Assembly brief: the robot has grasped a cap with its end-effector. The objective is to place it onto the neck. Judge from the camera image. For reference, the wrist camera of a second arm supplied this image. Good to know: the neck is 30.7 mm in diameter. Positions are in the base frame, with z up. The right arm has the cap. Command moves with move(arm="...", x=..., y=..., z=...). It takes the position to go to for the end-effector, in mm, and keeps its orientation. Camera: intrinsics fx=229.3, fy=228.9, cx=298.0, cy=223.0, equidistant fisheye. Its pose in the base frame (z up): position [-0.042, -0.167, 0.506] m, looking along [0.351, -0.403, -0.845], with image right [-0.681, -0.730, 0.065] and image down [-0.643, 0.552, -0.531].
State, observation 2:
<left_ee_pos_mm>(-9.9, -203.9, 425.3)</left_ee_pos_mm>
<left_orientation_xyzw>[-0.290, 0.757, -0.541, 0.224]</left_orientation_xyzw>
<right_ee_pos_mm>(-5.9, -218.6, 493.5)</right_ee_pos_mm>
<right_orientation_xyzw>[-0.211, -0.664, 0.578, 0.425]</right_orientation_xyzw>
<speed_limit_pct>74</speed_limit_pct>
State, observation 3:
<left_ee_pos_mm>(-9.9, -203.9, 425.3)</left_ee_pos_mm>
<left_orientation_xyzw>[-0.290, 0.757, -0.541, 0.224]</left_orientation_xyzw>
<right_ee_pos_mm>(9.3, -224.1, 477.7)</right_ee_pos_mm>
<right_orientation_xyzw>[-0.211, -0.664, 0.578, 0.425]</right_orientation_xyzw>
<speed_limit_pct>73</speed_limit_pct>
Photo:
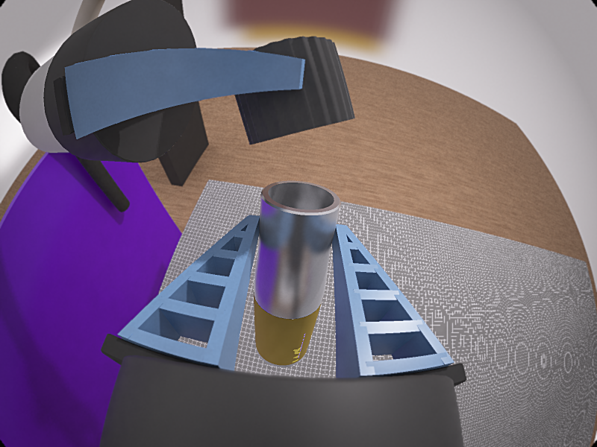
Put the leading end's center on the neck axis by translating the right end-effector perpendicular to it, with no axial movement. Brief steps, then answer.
Now at (9.3, -224.1, 477.7)
Move by (-2.3, -1.7, 0.1)
x: 9.3 - 2.3 = 7.0
y: -224.1 - 1.7 = -225.8
z: 477.7 + 0.1 = 477.8
=> move(arm="right", x=7.0, y=-225.8, z=477.8)

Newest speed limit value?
73%

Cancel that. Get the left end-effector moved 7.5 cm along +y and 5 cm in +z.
move(arm="left", x=-9.9, y=-128.9, z=475.3)
